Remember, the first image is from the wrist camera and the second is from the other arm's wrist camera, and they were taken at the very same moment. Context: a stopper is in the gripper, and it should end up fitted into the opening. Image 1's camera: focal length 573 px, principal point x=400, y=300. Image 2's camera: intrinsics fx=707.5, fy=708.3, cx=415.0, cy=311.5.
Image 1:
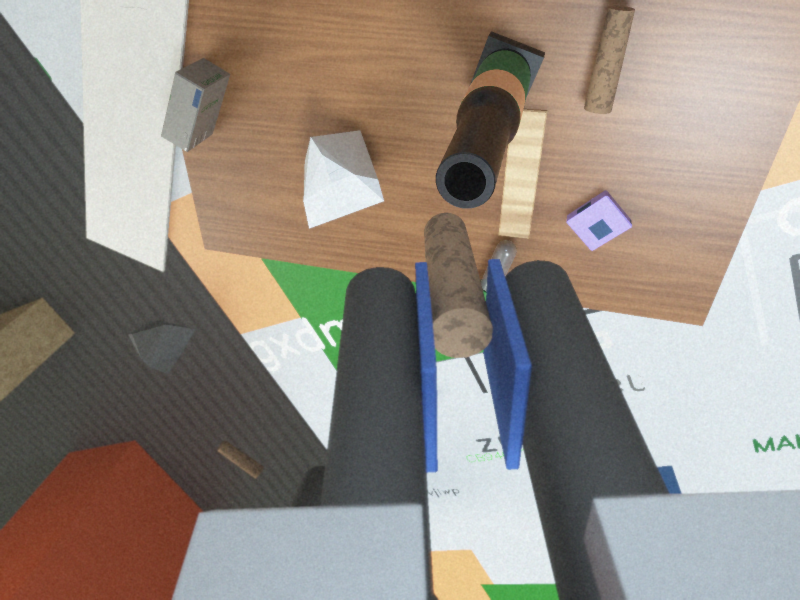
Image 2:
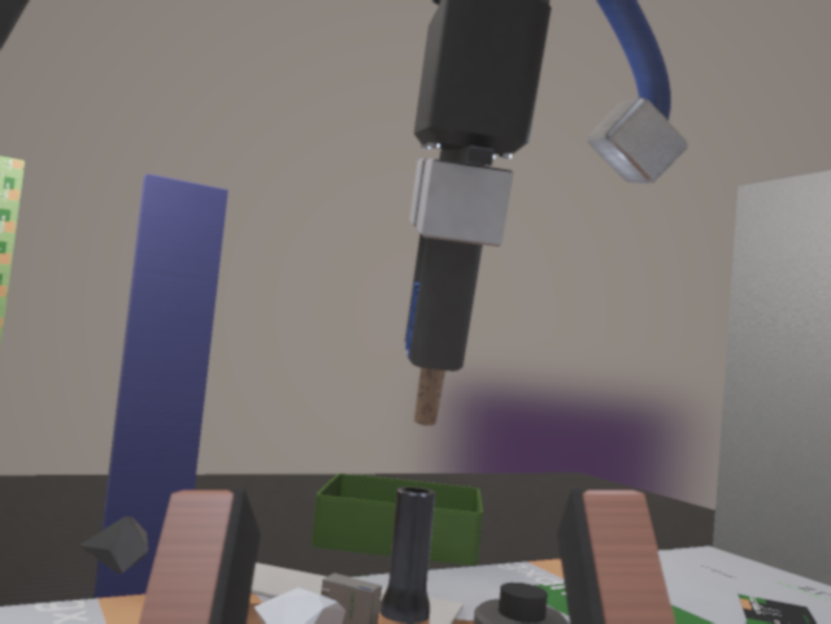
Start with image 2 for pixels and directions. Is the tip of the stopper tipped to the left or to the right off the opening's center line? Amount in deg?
Left, 3 degrees
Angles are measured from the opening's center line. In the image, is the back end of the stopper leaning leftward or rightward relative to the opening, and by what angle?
Rightward, 3°
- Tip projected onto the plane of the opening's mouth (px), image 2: x=418, y=490
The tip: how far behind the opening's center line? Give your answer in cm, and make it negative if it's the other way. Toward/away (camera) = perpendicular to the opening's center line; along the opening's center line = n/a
0.0
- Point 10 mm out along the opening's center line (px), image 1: x=459, y=196
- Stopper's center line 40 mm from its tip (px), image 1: x=460, y=331
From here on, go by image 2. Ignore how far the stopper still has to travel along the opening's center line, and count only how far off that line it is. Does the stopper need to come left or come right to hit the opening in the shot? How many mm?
Left, 1 mm
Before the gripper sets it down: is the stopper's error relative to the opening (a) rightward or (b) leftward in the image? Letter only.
a
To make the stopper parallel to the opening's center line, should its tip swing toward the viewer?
Yes
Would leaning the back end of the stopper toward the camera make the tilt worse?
Yes
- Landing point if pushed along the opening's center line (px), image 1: x=464, y=178
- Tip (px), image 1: x=445, y=231
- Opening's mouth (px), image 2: x=416, y=490
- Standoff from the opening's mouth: 3.1 cm
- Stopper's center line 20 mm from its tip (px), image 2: x=431, y=380
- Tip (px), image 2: x=425, y=421
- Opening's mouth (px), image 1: x=465, y=181
